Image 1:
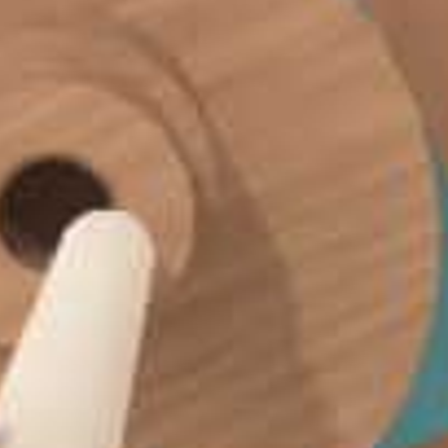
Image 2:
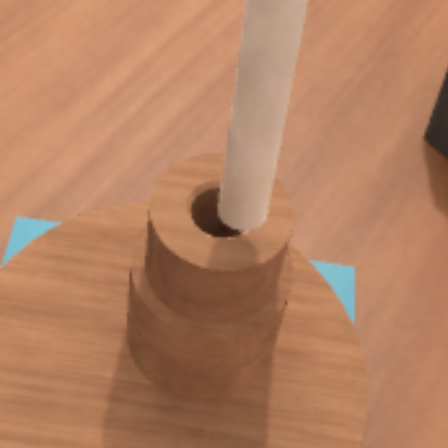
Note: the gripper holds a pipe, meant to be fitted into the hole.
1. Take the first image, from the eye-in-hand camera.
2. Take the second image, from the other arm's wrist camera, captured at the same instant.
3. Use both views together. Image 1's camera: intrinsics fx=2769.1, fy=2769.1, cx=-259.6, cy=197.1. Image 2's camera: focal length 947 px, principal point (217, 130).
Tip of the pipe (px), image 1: (106, 256)
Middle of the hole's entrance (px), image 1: (53, 218)
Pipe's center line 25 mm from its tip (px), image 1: (87, 320)
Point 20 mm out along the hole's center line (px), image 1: (48, 277)
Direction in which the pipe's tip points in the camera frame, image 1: [0.17, -0.13, 0.98]
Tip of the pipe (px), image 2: (242, 211)
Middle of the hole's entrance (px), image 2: (222, 209)
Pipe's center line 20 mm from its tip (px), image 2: (261, 92)
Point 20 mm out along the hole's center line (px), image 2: (240, 103)
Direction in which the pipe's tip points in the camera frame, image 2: [-0.09, 0.71, 0.70]
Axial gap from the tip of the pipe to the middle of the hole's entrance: 4.3 mm
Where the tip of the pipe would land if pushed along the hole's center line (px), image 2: (238, 231)
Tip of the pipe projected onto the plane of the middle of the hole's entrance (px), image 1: (106, 243)
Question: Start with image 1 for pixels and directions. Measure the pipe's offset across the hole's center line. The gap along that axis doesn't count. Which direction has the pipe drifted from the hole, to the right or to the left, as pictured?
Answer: It has drifted to the right.
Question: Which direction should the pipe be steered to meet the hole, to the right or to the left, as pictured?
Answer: It should be steered to the left.
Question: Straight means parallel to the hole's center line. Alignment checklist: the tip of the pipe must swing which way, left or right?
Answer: left
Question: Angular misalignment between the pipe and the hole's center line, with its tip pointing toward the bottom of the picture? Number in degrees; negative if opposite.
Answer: 2
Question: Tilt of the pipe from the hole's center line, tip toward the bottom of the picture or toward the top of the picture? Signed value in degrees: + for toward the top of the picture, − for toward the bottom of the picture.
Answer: -2
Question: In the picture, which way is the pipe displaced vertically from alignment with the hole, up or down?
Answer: Down
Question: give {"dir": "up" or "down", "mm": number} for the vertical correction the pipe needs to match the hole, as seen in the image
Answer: {"dir": "up", "mm": 1.7}
